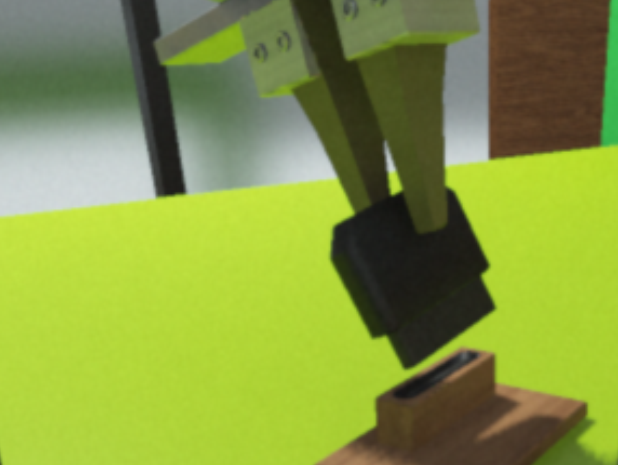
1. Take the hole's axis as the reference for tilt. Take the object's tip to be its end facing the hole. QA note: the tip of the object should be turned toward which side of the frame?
Left
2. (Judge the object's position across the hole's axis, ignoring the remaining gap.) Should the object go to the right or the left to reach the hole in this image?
The left
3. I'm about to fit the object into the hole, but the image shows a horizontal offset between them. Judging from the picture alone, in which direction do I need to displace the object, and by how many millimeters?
Left, 3.6 mm.
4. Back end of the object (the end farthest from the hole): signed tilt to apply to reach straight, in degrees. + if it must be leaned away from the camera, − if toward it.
-10°
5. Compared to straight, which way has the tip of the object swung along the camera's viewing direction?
Toward the camera
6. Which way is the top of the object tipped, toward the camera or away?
away
